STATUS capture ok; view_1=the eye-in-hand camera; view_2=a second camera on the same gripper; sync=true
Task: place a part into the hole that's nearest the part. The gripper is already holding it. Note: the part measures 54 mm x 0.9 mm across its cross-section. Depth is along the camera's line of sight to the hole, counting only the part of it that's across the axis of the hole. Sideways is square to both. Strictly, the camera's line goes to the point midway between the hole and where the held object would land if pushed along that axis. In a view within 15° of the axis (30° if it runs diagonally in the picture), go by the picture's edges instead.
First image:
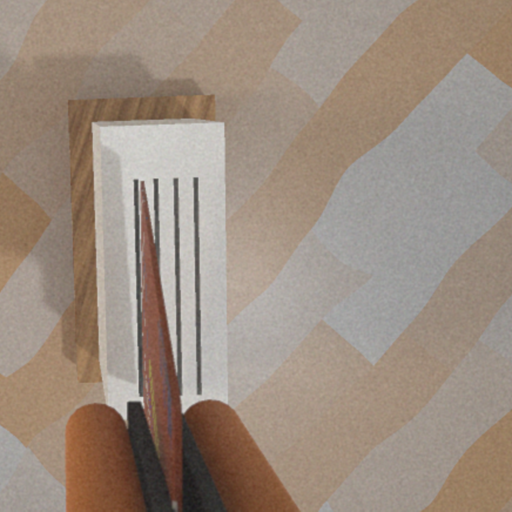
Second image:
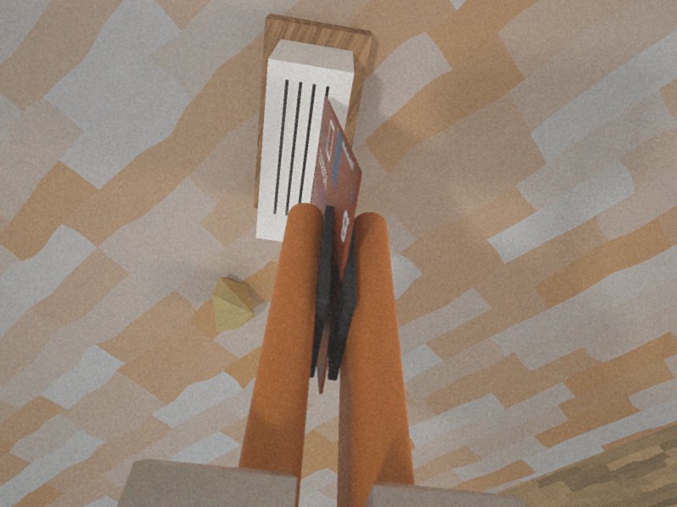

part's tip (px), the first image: [143, 294]
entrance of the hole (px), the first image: [138, 289]
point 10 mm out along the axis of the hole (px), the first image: [144, 302]
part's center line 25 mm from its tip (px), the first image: [149, 347]
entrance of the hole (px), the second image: [317, 158]
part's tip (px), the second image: [315, 171]
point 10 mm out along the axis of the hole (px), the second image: [316, 168]
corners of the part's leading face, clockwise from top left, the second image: [324, 99], [326, 99], [308, 233], [306, 233]
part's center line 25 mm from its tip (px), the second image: [320, 194]
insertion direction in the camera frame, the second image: [0.01, -0.56, 0.83]
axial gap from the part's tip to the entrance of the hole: 8.7 mm
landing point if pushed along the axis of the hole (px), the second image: [317, 161]
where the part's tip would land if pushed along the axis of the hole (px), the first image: [139, 283]
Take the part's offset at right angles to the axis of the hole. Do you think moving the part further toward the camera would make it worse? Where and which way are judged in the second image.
No
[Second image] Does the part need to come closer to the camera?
Yes.
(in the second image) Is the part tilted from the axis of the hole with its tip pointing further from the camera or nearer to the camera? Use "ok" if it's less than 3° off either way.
further
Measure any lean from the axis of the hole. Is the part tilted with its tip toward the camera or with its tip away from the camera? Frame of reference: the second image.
It's tilted 7° with its tip away from the camera.
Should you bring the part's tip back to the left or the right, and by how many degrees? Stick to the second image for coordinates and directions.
The right, 5°
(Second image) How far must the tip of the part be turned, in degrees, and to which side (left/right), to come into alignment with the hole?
5 degrees, right
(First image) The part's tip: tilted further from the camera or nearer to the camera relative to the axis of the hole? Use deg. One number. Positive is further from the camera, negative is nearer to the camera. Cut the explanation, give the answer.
-5
